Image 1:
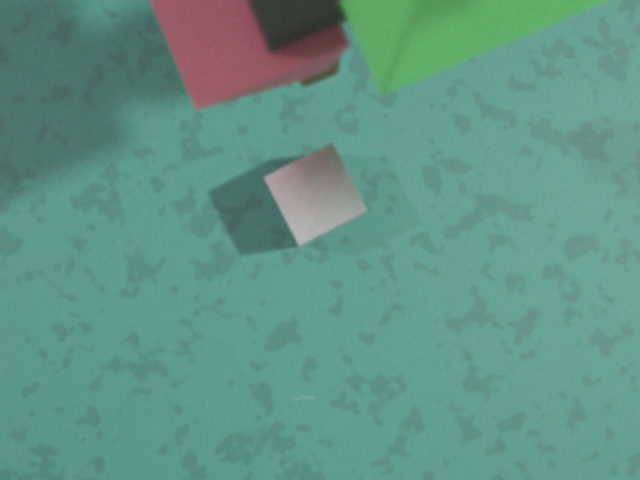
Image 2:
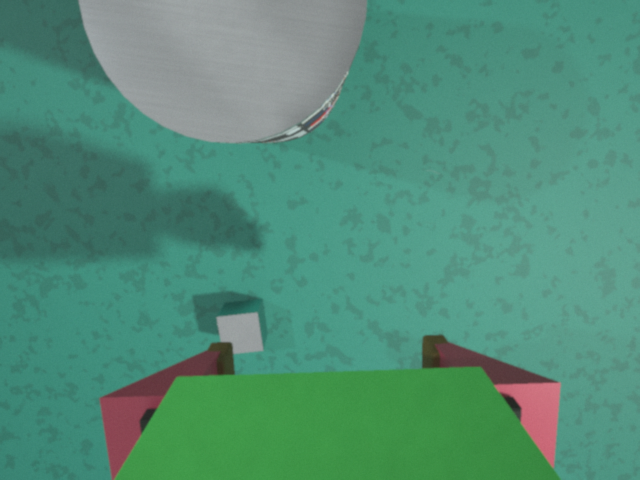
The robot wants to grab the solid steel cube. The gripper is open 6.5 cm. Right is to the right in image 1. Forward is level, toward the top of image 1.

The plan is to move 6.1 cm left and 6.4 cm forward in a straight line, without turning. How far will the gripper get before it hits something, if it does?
About 8.3 cm
